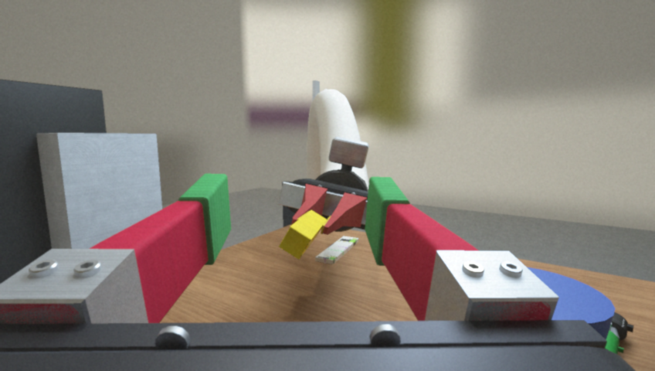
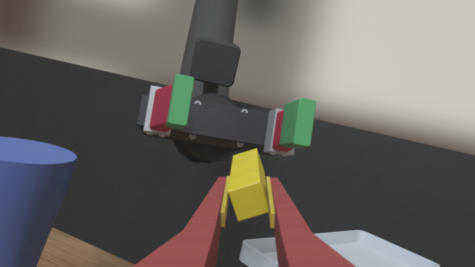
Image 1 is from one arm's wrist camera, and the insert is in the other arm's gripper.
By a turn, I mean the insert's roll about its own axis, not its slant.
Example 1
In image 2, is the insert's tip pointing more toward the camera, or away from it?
Away

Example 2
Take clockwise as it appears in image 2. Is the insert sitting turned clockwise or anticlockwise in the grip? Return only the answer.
Anticlockwise

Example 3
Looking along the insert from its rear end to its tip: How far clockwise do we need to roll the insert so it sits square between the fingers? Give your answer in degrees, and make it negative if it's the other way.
19
